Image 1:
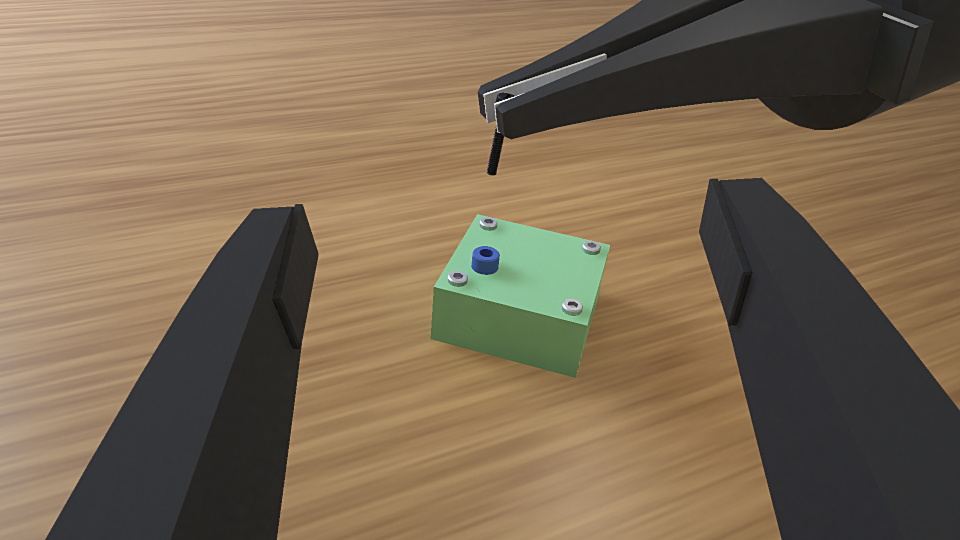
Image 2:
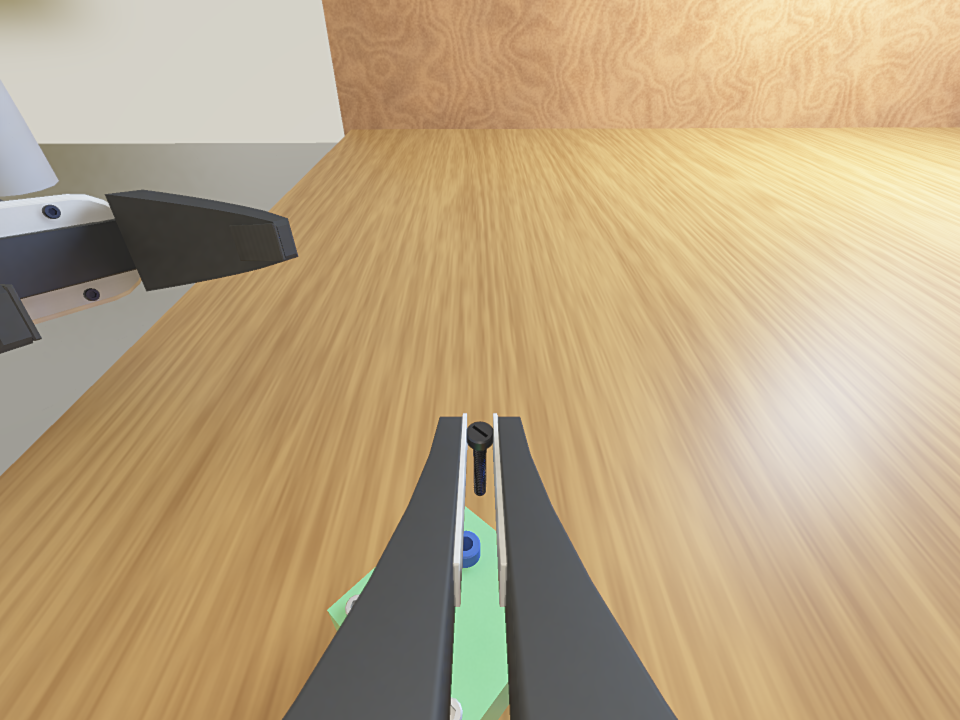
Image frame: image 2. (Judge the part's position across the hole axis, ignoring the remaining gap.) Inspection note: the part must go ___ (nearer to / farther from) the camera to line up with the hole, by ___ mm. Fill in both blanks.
Farther from, 1.1 mm
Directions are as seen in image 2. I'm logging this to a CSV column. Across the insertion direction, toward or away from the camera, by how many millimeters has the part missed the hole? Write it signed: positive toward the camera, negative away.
1.1
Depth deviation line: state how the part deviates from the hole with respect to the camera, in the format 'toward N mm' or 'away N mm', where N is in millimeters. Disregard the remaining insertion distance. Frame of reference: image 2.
toward 1.1 mm
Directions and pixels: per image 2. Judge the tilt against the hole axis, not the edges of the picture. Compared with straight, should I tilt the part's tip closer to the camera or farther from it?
Closer to the camera.
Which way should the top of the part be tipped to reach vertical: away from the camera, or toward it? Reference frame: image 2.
away
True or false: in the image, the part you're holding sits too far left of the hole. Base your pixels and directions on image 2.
False
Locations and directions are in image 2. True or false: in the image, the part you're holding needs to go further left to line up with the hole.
True
